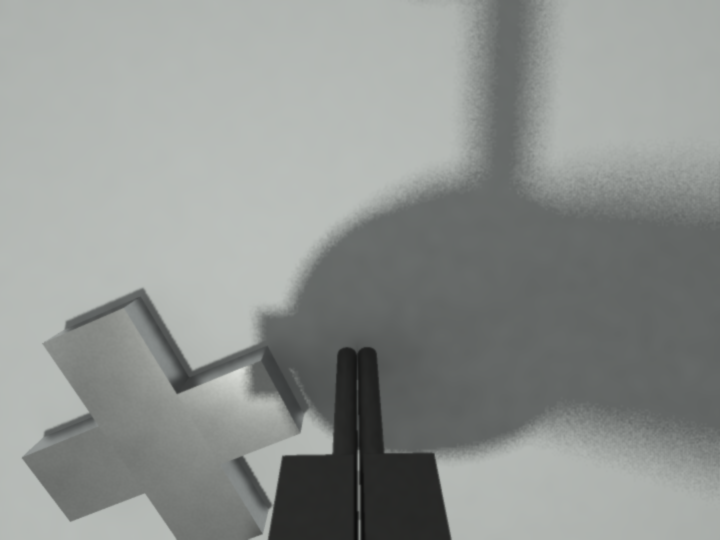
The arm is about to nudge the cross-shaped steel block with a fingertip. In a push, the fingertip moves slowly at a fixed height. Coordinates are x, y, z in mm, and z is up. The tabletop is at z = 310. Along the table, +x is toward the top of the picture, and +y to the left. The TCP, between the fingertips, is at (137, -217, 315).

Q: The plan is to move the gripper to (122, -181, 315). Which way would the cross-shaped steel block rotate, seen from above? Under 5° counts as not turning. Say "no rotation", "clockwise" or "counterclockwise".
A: no rotation
